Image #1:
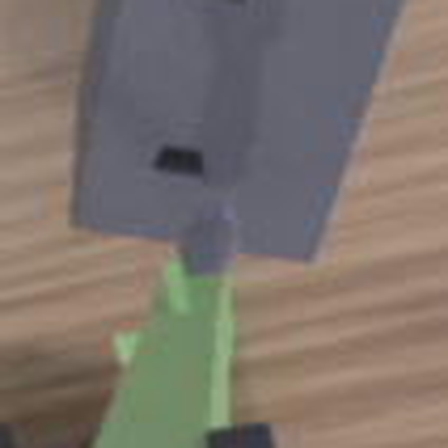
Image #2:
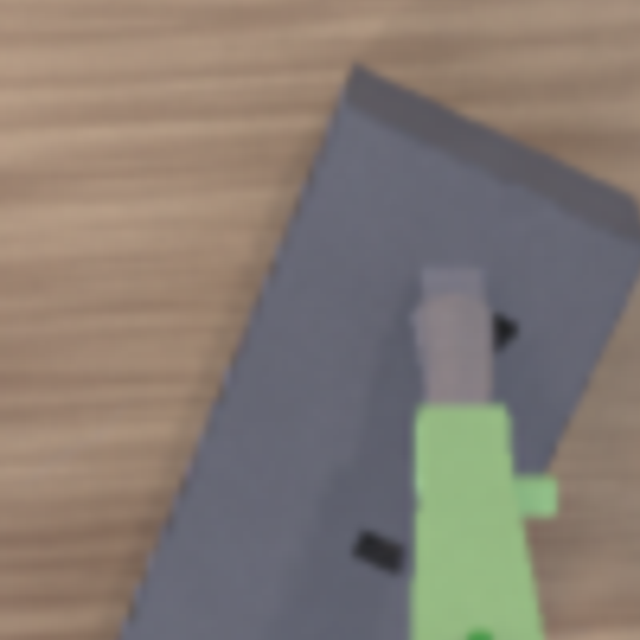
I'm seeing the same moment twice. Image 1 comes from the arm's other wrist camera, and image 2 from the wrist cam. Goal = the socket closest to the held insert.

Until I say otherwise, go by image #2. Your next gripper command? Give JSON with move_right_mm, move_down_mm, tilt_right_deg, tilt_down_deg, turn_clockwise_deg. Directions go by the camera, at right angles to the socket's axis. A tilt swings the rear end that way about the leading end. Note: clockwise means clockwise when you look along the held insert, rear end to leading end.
{"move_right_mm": 2.7, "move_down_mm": 5.1, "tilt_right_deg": -2, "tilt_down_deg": -18, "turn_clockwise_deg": 23}
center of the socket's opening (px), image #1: [179, 161]
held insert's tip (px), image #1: [214, 214]
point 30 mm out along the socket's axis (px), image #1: [182, 350]
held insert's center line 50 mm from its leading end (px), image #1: [169, 435]
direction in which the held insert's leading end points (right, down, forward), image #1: [0.11, -0.52, 0.85]
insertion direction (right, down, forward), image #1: [0.00, -0.76, 0.65]
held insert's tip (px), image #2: [451, 279]
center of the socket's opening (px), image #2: [482, 328]
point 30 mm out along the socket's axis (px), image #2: [486, 421]
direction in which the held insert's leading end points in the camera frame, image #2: [-0.04, -0.72, 0.69]
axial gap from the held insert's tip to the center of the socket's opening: 3.9 mm
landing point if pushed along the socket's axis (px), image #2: [451, 269]
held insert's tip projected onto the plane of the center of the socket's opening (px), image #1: [213, 191]
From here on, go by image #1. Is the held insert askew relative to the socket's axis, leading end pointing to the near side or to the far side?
far side
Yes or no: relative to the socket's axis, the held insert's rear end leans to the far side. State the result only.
no
